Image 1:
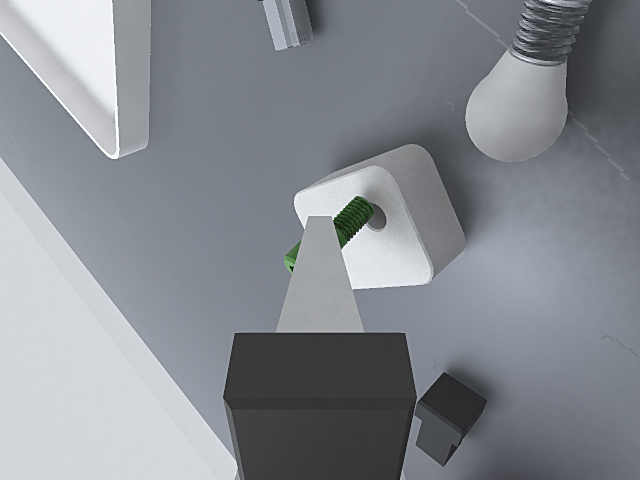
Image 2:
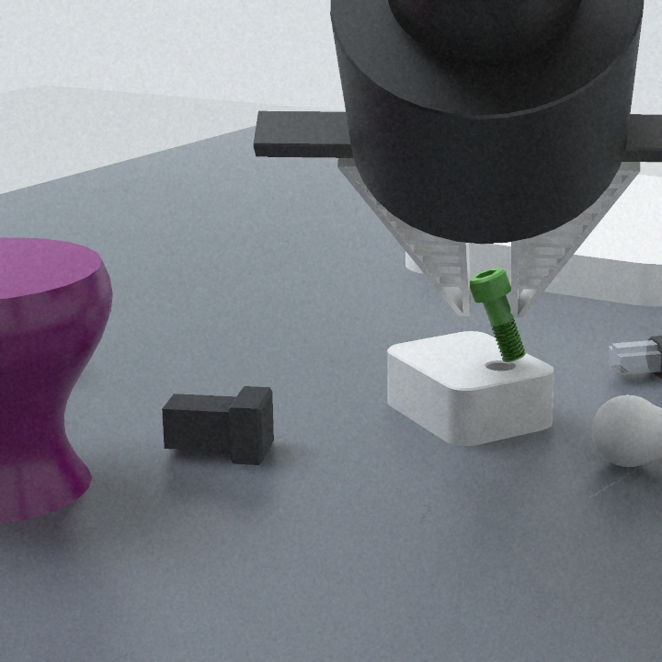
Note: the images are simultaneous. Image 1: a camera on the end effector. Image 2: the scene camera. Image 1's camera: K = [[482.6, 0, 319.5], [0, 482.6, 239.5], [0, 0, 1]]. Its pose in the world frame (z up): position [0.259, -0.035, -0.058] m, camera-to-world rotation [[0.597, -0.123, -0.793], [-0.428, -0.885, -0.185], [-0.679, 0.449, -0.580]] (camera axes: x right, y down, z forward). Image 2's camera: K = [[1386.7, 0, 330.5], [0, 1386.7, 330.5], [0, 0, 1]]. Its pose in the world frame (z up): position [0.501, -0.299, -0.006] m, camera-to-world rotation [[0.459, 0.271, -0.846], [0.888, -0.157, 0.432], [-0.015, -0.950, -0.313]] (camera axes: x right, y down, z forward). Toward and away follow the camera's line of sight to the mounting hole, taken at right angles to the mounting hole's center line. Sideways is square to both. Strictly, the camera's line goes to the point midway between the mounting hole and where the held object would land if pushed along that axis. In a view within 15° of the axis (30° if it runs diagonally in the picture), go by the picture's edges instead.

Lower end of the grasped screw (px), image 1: [364, 205]
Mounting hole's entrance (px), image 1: [373, 217]
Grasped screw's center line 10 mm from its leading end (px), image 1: [342, 228]
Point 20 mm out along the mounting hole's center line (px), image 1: [328, 247]
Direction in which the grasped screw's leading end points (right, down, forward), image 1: [0.66, -0.68, 0.33]
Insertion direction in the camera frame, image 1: [0.68, -0.45, 0.58]
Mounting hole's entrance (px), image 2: [500, 365]
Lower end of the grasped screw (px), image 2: [514, 357]
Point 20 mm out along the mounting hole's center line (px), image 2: [501, 305]
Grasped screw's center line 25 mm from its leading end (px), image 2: [489, 285]
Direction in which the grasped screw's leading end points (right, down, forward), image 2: [0.34, 0.91, 0.22]
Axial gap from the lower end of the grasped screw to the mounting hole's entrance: 2.3 mm
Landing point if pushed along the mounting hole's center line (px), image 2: [514, 364]
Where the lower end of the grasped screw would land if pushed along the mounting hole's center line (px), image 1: [369, 202]
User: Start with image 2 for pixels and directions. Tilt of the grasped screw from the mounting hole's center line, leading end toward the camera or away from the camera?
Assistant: Toward
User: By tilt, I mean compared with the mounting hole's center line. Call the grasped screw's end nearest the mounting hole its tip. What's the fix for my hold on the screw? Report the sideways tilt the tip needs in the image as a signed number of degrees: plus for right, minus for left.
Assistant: -19°
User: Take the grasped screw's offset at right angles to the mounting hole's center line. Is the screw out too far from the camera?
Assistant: Yes
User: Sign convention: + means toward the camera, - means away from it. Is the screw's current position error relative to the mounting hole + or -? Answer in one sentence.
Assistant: The error is -.
